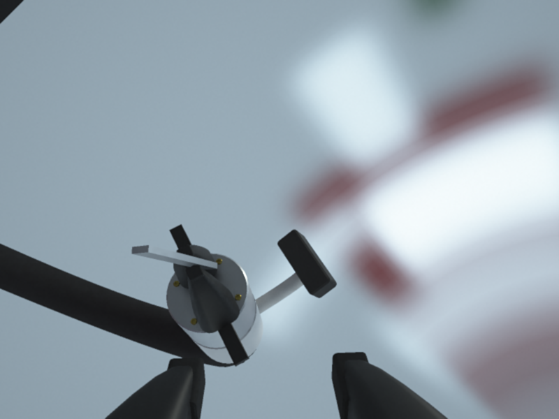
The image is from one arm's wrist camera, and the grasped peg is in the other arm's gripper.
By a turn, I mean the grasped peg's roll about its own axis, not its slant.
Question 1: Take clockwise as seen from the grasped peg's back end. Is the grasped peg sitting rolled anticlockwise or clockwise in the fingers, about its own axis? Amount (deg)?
32° anticlockwise
